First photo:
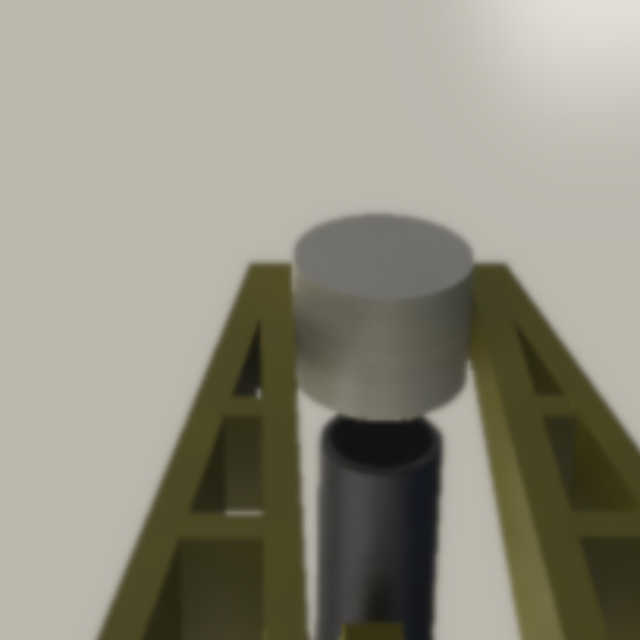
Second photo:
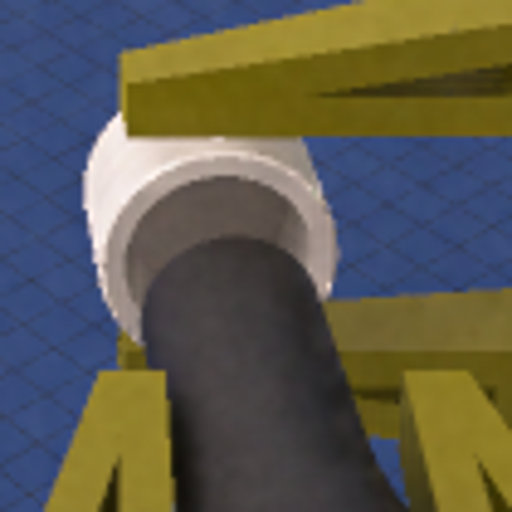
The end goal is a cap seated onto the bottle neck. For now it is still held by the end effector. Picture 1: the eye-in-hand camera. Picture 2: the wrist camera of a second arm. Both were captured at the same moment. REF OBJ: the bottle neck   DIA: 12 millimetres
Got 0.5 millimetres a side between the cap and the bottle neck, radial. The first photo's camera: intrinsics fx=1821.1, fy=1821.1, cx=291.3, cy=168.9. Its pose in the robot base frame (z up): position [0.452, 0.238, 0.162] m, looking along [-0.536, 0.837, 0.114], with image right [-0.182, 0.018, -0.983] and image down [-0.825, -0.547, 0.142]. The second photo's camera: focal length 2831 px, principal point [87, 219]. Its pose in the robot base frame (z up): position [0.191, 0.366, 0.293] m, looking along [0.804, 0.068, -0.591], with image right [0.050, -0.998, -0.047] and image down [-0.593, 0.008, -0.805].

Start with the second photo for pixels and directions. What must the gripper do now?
It's lined up and straight, so push it straight on.
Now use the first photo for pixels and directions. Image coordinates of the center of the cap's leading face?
[379, 373]
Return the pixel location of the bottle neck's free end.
[381, 437]
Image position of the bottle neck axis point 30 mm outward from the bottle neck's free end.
[391, 151]
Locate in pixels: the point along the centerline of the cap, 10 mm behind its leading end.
[382, 279]
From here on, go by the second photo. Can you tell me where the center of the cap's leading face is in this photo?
[219, 262]
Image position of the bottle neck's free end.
[230, 316]
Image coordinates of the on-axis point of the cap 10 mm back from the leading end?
[202, 200]
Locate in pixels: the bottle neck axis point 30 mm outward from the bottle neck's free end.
[180, 134]
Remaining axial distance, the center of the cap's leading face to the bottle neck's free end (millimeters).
7 mm
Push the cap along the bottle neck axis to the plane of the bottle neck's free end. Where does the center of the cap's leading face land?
[232, 311]
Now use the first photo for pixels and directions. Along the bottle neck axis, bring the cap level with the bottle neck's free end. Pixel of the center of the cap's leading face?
[377, 438]
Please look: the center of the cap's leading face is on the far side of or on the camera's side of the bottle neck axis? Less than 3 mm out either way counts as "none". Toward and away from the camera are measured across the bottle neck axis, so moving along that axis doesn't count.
none
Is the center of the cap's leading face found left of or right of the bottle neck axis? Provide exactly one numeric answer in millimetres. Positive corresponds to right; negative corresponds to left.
0
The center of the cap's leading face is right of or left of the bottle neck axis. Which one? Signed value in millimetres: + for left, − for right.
0
